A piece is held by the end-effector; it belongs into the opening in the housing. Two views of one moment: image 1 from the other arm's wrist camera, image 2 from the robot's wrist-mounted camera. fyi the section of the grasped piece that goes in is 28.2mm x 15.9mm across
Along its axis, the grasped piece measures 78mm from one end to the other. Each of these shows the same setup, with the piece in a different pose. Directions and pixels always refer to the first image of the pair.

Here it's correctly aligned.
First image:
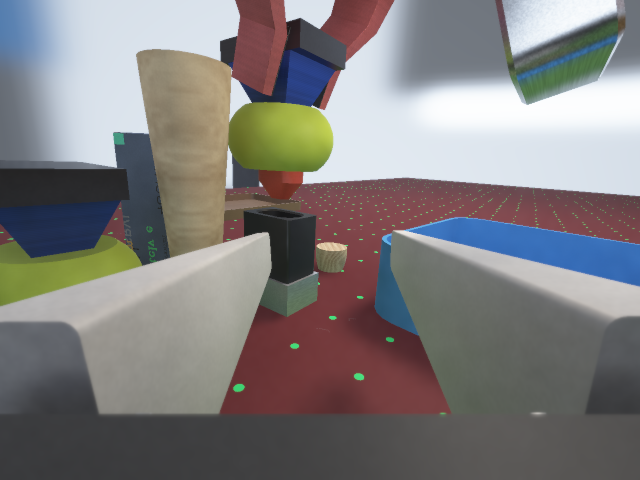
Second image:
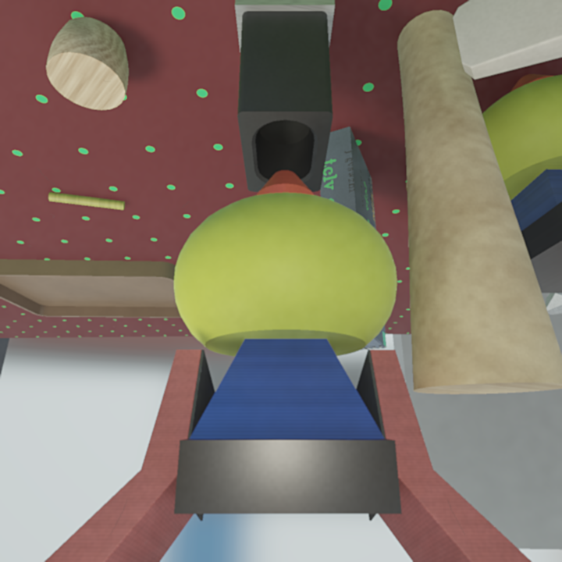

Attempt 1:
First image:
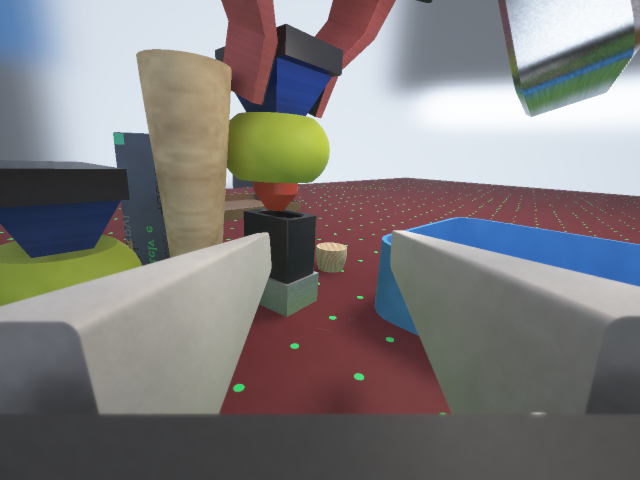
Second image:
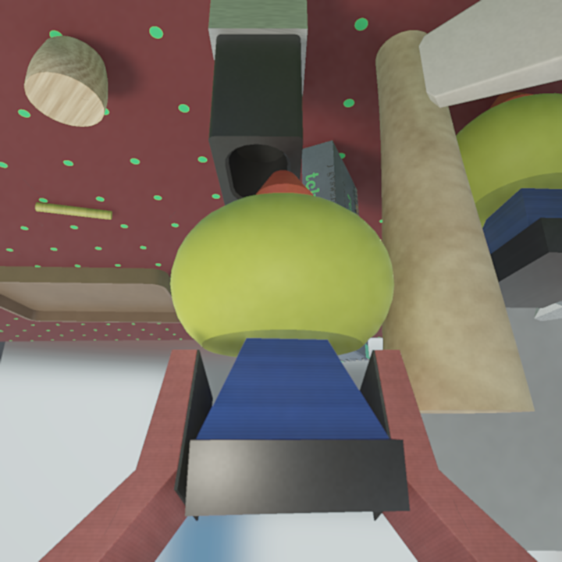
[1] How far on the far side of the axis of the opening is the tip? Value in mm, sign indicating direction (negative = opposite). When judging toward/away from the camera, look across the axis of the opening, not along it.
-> -6.8

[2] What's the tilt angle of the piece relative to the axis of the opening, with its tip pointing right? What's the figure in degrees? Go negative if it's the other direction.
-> 0

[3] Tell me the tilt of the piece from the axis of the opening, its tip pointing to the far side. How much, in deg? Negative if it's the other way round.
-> 0

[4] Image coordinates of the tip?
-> (275, 209)

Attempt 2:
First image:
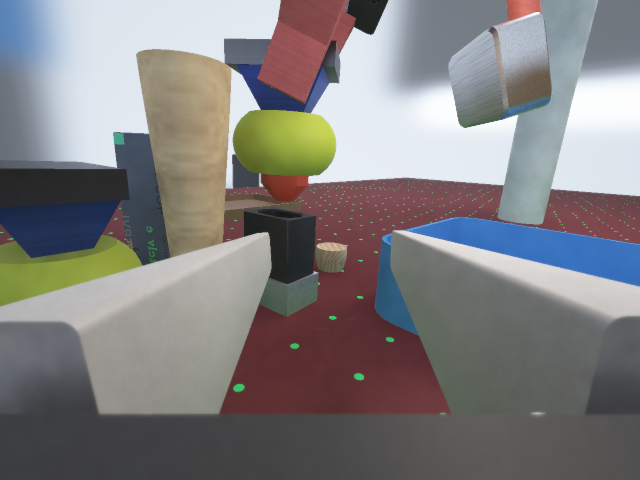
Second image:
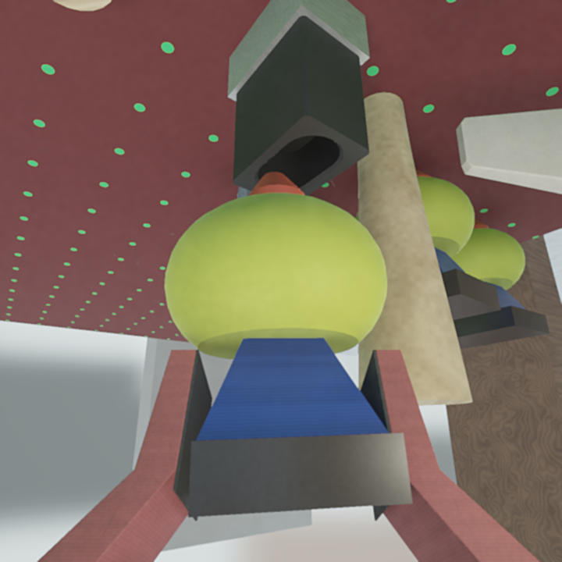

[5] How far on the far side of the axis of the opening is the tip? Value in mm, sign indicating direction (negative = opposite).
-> 7.0

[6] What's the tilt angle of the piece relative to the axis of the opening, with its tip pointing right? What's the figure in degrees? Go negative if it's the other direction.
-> 0

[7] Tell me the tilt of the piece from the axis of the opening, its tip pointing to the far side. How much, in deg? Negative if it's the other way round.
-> 1

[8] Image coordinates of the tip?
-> (284, 200)

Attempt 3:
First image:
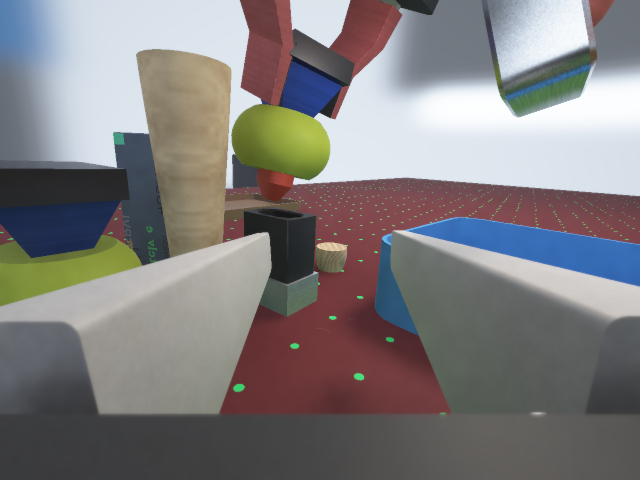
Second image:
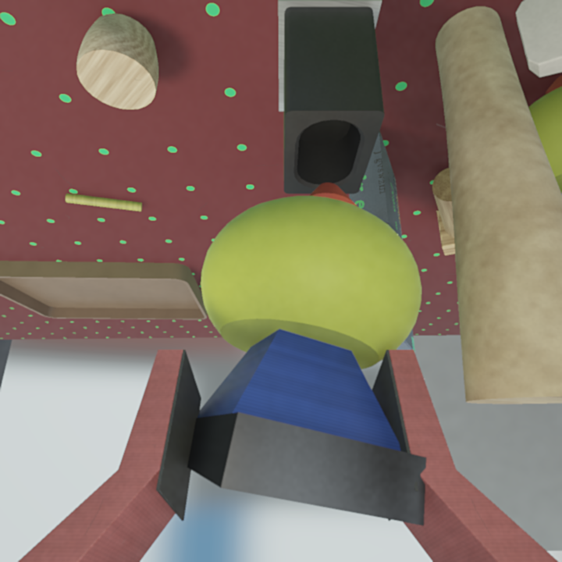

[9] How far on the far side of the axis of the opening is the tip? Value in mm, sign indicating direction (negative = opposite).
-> 5.5

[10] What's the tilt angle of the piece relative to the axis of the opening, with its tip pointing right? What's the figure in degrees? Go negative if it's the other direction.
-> -11

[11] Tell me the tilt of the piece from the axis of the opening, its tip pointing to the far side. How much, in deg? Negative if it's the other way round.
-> -4

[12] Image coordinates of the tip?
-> (270, 199)

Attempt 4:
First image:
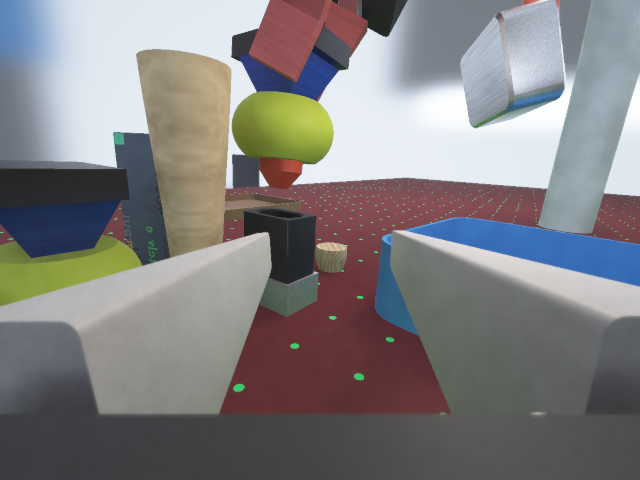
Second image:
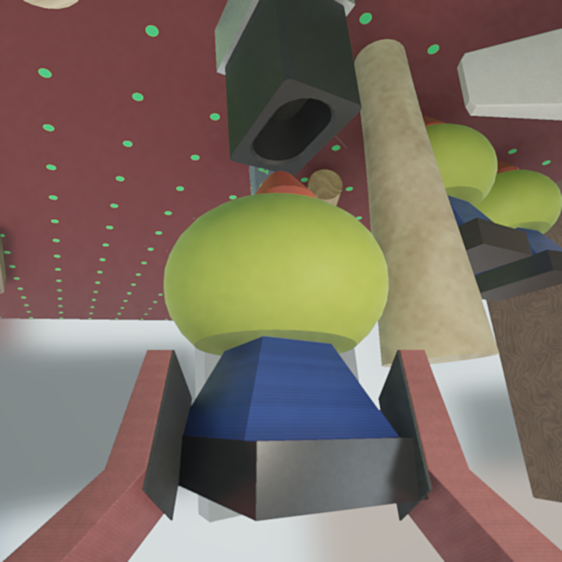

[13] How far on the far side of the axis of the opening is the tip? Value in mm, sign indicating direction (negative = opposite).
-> 5.9

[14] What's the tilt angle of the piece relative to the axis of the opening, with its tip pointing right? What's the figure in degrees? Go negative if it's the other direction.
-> -4

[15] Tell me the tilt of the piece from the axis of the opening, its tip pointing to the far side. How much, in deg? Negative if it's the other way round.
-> -4

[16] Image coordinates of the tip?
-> (278, 188)
